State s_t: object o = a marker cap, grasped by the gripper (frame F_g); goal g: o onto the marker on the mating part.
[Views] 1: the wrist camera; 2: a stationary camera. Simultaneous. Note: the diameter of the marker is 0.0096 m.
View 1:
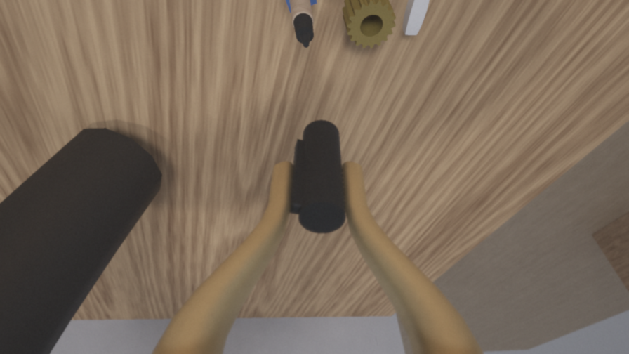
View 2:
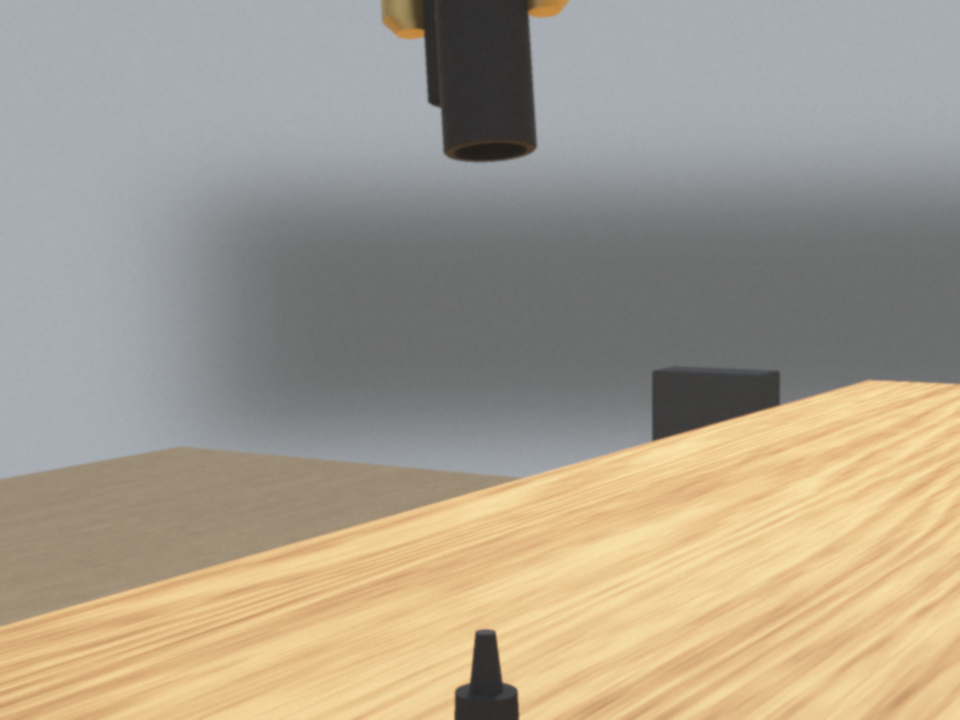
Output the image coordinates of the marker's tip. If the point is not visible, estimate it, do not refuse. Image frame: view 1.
(306, 44)
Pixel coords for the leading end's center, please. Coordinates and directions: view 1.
(321, 134)
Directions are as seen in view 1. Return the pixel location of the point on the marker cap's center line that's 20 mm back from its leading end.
(321, 172)
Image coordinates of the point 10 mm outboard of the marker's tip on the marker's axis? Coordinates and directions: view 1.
(308, 57)
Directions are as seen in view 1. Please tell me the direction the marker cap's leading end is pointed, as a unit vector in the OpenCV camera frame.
[0.00, -0.68, 0.74]
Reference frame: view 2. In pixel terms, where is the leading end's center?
(490, 151)
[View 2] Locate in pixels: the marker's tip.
(485, 631)
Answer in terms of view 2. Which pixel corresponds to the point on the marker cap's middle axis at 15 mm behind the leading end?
(483, 44)
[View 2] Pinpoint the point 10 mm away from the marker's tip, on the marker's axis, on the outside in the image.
(484, 559)
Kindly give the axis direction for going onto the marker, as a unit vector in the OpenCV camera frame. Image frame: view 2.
[0.01, 1.00, 0.09]
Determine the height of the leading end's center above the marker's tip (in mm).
65
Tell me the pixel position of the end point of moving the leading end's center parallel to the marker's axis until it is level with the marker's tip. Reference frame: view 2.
(496, 623)
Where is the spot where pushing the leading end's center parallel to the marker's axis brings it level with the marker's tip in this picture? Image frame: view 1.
(306, 35)
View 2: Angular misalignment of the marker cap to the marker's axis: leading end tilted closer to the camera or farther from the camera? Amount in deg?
11 degrees closer
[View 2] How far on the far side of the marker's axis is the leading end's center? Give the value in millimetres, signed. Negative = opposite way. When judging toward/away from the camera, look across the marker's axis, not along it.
4
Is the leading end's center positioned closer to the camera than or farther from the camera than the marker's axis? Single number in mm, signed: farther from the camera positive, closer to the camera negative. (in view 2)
4
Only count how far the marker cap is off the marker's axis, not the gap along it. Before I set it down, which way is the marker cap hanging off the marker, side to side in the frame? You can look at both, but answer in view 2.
Right
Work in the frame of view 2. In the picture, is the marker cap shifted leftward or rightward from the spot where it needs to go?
It's shifted rightward.
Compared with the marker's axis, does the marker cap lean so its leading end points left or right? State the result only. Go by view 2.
Right
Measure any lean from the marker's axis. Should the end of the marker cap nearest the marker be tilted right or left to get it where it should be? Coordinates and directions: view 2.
left
